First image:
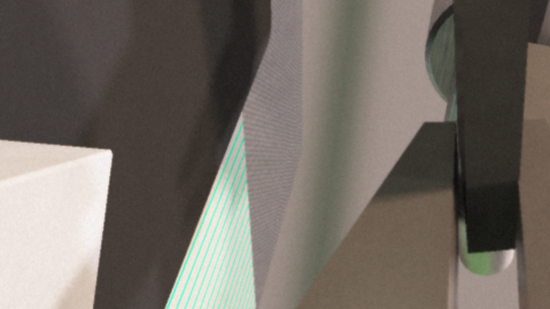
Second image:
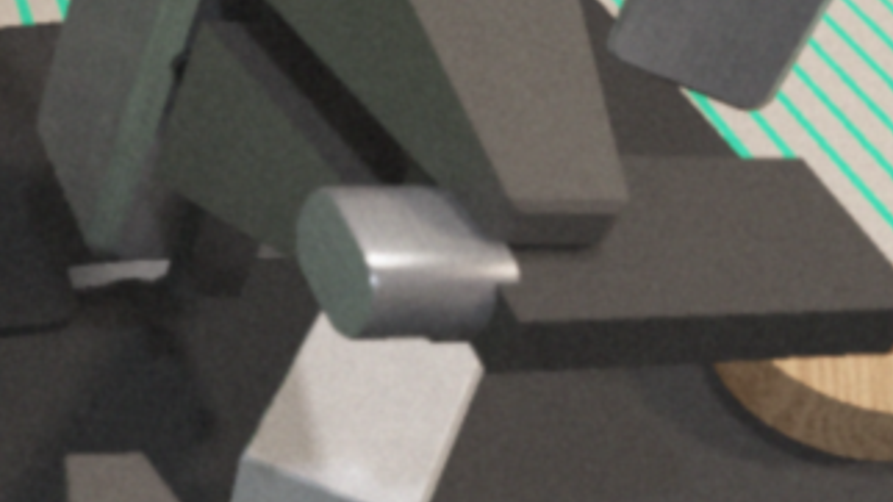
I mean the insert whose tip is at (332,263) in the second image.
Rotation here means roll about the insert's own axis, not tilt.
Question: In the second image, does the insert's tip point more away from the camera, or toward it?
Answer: Toward
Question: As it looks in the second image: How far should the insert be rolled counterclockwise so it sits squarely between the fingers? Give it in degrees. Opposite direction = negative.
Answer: 5
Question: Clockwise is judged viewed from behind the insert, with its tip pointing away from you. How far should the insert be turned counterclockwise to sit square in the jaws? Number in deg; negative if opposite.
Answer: -5
